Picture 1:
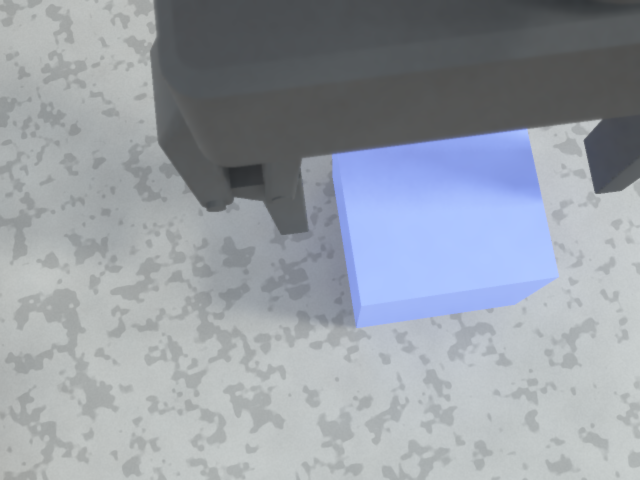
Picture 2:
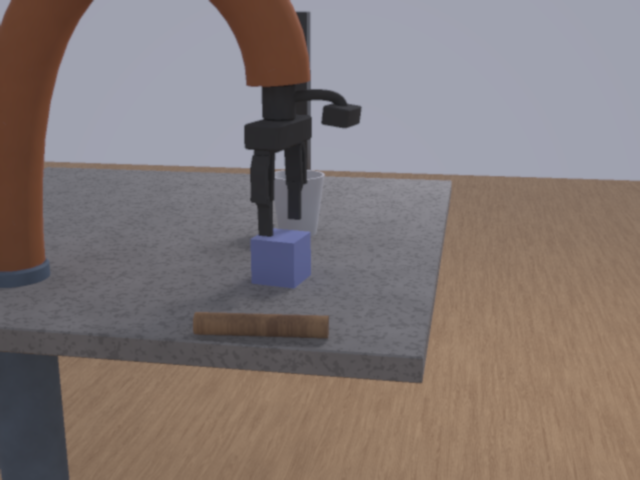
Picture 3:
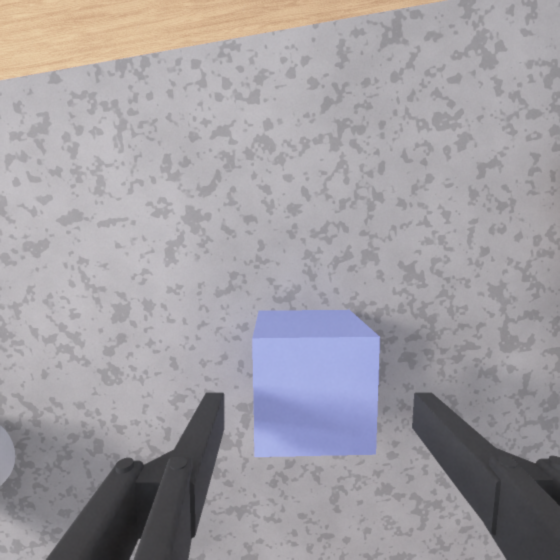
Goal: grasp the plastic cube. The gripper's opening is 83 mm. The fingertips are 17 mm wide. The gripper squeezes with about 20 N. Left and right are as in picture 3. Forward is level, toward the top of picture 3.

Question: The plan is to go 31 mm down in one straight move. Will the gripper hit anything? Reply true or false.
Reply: false
